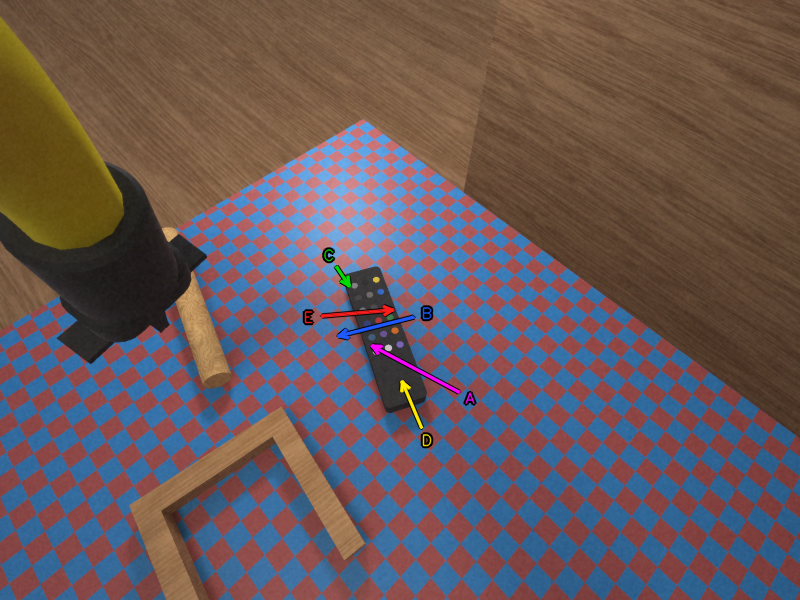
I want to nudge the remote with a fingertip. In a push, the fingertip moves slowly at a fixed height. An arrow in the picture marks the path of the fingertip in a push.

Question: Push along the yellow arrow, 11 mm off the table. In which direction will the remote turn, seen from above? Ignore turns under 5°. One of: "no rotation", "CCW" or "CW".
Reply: no rotation
